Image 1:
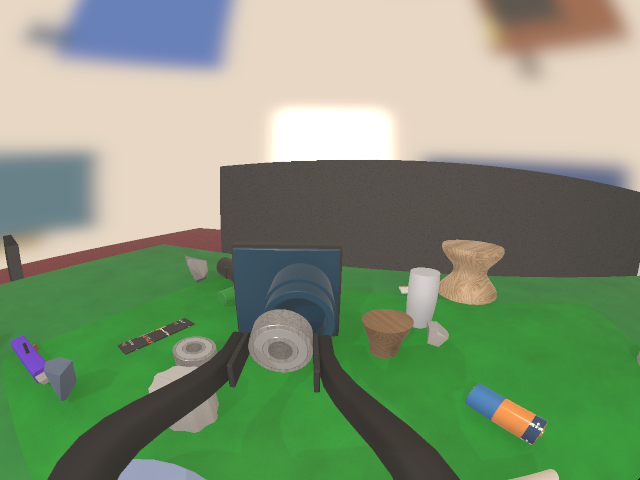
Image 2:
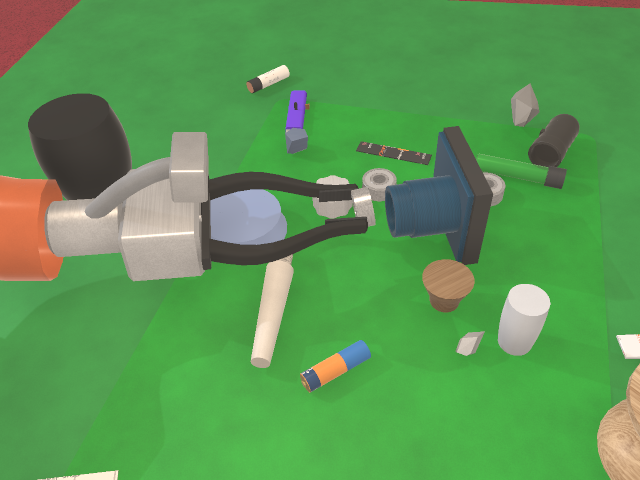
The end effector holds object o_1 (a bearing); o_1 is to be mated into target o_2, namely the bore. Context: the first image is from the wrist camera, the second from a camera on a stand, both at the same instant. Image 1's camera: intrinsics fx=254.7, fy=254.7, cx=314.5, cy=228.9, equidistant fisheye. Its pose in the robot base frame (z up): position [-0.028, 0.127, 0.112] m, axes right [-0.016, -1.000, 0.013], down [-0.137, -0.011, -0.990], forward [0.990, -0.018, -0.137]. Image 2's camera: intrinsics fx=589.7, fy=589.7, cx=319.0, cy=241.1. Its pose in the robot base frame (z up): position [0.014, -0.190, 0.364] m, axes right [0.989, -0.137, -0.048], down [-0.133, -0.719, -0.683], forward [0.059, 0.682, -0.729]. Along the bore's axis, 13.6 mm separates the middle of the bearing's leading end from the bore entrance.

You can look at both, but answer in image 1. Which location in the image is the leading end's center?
(282, 334)
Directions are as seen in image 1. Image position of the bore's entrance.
(298, 324)
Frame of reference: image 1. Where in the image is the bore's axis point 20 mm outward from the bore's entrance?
(296, 344)
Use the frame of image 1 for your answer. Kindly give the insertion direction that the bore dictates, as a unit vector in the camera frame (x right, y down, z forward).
[-0.02, -0.14, 0.99]
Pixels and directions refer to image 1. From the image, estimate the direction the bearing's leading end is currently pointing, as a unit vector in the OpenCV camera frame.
[-0.02, -0.25, 0.97]
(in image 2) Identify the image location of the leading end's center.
(371, 206)
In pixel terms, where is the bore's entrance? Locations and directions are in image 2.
(390, 211)
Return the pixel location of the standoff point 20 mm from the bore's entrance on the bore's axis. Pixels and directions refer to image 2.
(365, 215)
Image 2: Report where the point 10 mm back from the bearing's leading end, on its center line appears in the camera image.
(358, 208)
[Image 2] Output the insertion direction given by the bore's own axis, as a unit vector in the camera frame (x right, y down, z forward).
[0.99, -0.13, 0.06]
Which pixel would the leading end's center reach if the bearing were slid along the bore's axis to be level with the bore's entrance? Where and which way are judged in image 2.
(388, 203)
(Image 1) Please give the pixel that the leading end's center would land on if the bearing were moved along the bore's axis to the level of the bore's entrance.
(285, 321)
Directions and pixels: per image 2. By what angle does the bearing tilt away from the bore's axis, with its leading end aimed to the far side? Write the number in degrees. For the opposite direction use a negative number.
-4
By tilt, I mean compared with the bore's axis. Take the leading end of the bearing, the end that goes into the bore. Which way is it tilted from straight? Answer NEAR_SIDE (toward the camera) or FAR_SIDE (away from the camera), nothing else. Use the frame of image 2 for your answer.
NEAR_SIDE
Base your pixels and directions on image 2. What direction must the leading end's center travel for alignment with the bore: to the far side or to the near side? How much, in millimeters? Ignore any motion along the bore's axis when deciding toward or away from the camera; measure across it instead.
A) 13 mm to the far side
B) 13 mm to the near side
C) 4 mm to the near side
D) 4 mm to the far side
C
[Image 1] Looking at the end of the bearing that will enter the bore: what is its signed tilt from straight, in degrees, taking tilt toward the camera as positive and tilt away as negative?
6°
